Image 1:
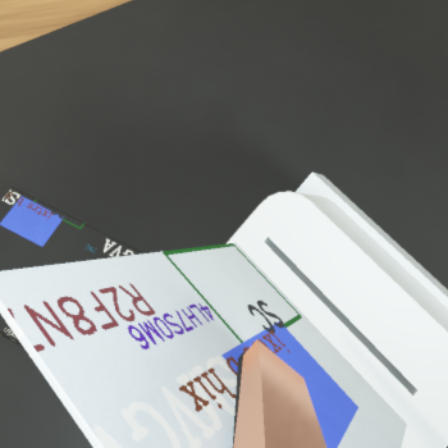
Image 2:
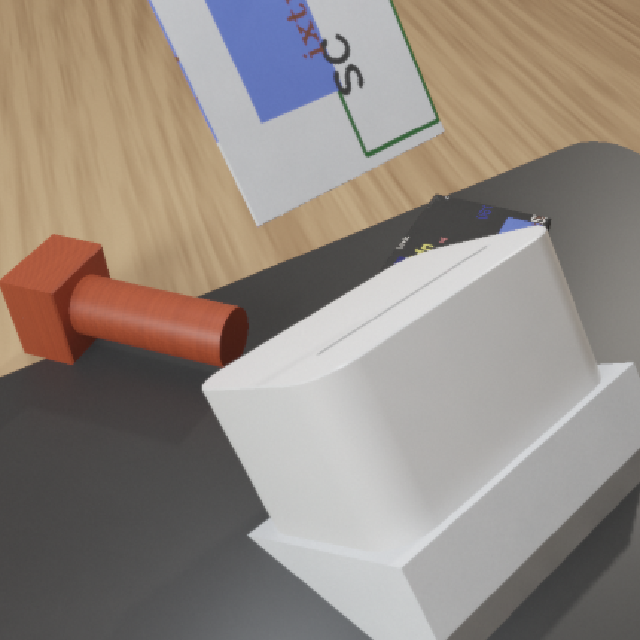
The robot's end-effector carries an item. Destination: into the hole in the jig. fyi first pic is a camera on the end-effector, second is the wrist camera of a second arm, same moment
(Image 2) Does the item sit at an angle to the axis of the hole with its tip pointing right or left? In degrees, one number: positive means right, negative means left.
0

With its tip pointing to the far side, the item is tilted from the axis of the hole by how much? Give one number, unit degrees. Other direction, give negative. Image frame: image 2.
0

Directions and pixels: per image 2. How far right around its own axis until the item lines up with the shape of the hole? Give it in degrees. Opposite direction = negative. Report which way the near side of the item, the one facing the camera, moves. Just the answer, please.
0

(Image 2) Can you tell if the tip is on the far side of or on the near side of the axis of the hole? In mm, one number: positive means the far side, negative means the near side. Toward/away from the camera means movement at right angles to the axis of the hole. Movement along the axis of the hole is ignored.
0
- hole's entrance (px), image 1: (335, 311)
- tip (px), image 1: (314, 327)
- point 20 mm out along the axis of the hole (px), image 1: (320, 323)
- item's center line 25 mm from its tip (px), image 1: (285, 350)
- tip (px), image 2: (358, 176)
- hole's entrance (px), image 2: (409, 295)
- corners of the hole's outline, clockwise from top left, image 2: (316, 354), (485, 246), (490, 244), (321, 353)
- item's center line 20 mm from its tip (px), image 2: (317, 81)
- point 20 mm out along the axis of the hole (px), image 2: (372, 209)
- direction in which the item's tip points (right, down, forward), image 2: [0.39, 0.86, 0.31]
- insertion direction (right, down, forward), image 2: [0.39, 0.86, 0.31]
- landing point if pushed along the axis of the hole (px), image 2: (410, 295)
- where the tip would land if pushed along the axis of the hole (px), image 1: (336, 310)

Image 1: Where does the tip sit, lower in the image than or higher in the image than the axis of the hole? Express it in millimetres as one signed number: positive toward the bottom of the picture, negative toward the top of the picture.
0

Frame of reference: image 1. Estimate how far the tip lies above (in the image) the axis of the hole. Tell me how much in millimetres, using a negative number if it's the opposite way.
0
